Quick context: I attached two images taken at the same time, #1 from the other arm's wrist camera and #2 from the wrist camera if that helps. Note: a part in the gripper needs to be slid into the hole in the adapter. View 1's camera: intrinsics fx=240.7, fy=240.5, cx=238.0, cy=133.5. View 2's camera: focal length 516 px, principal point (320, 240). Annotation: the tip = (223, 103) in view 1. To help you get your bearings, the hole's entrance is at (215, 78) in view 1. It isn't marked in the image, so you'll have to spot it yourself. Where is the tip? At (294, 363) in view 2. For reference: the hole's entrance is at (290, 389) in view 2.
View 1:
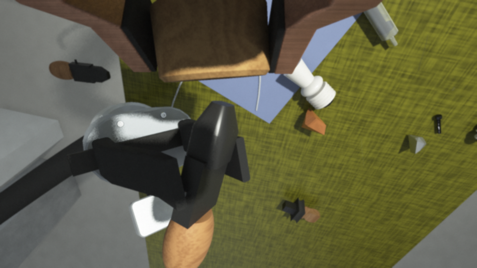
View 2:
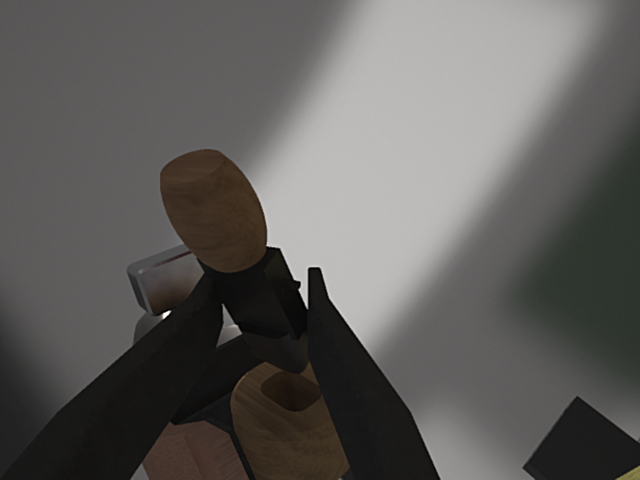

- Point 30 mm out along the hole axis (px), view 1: (221, 146)
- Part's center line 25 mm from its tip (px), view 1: (209, 155)
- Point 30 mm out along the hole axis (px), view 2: (284, 322)
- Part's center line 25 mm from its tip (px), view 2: (271, 319)
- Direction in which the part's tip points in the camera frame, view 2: [0.28, 0.74, 0.61]
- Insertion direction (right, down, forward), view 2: [0.05, 0.91, 0.41]
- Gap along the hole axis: 10.8 mm
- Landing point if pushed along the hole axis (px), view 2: (296, 386)
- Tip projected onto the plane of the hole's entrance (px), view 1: (221, 78)
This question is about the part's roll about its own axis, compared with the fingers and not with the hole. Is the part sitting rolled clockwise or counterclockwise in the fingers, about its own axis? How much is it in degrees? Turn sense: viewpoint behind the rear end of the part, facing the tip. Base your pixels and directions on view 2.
29° clockwise
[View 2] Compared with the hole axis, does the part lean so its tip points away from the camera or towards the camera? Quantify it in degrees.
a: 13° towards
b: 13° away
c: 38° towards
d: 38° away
b
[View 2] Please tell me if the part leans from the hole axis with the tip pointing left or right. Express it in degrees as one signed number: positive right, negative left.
15
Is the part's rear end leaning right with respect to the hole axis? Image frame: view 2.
No
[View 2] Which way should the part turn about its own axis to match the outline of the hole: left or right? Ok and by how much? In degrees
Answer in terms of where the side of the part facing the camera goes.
13° left
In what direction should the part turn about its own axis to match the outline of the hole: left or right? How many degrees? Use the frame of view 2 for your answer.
13° left
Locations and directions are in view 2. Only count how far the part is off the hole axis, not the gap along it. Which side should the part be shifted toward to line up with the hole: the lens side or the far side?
the lens side
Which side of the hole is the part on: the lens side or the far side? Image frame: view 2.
the far side
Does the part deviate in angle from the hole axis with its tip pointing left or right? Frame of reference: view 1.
Right
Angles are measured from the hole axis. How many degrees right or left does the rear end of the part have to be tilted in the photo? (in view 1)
19° right.
